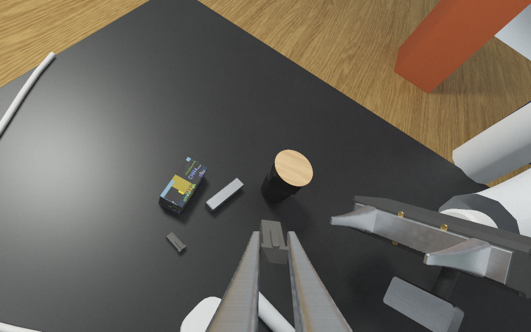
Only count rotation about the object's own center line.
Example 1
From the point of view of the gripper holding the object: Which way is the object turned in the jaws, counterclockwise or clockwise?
clockwise
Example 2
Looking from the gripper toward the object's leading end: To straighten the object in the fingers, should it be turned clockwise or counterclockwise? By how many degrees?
counterclockwise, 10°
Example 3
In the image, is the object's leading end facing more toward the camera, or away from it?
away
